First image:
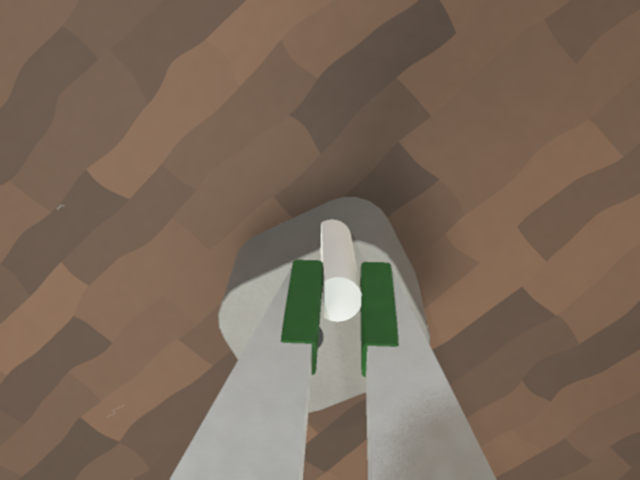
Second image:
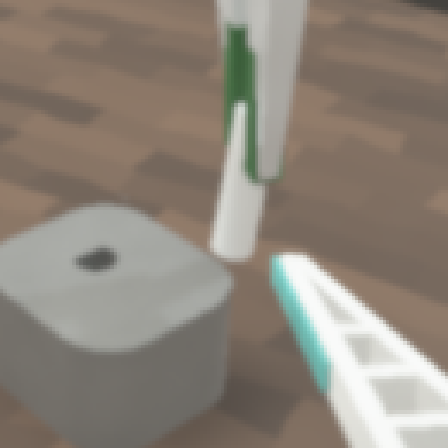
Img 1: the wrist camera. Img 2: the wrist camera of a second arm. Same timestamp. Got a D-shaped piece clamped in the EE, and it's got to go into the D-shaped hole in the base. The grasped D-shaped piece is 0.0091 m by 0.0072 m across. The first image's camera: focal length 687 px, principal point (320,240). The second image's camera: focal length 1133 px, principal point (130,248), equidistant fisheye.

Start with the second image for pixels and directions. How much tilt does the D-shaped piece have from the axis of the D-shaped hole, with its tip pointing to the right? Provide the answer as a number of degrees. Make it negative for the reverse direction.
-6
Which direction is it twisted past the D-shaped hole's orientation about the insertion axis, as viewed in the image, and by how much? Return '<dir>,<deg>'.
clockwise,28
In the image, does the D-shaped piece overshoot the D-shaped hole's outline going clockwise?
Yes.
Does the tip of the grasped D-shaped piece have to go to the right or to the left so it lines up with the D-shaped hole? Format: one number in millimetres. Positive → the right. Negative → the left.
-30
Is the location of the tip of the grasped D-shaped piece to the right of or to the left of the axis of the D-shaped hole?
right
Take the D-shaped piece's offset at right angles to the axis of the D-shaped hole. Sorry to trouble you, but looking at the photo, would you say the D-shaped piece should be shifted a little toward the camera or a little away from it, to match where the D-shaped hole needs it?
toward
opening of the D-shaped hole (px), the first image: (304,336)
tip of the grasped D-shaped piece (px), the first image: (331,237)
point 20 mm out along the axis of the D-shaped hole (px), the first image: (300,383)
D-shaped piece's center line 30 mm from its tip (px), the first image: (336,287)
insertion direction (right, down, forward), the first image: [0.03, -0.42, 0.91]
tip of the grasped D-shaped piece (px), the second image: (231,248)
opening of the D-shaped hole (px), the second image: (96,258)
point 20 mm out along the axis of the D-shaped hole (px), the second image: (95,182)
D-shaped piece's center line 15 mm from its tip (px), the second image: (242,192)
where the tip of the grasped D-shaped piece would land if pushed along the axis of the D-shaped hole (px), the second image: (231,258)
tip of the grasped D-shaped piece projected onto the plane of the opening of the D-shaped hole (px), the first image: (331,233)
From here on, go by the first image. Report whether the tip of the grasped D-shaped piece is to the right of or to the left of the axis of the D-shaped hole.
right
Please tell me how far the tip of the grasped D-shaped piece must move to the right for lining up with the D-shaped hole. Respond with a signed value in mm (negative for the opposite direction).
-5
